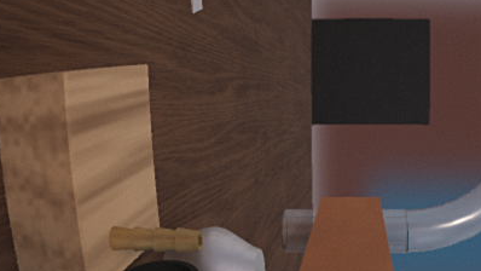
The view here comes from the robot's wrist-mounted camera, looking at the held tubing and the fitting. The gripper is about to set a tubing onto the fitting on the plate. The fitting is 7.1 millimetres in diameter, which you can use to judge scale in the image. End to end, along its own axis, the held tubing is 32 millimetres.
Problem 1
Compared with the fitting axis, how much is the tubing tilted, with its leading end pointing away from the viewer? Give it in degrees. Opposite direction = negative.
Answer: 0

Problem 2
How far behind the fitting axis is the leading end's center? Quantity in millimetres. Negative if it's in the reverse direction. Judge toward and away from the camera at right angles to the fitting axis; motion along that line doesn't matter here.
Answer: -1.4
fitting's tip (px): (199, 240)
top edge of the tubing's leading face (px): (284, 209)
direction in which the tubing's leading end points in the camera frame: [-1.00, 0.00, 0.00]
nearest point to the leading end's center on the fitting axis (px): (285, 241)
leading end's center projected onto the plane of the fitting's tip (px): (198, 229)
